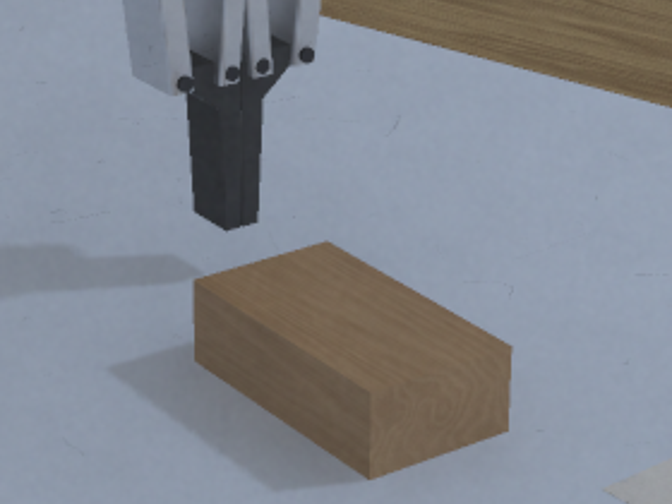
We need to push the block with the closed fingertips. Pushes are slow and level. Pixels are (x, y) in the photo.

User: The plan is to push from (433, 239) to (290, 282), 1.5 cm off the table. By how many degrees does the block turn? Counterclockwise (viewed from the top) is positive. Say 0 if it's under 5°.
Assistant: 18
